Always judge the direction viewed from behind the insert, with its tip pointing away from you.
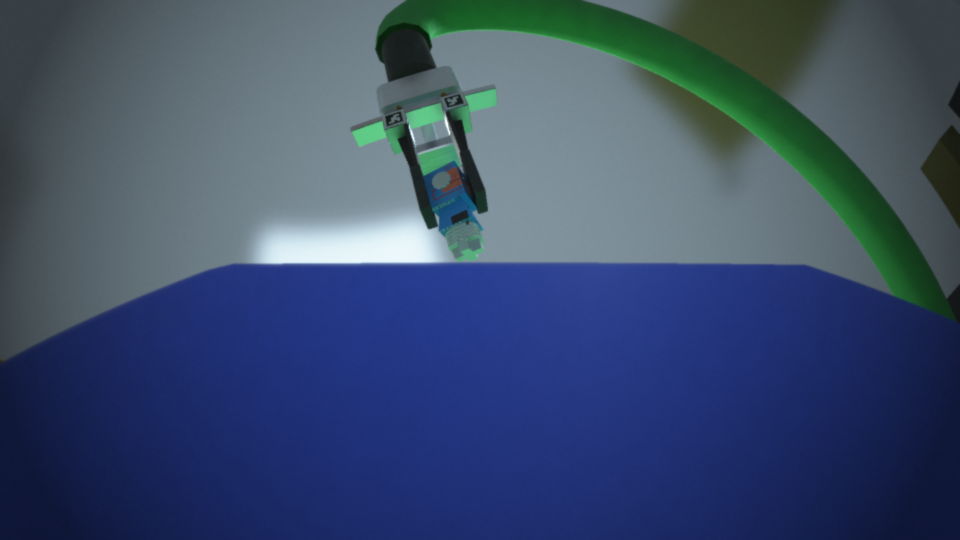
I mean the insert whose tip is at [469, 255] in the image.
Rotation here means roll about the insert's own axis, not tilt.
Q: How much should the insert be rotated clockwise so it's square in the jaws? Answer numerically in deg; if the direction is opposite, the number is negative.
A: -14
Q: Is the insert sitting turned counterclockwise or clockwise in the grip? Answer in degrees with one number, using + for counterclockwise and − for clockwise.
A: -14
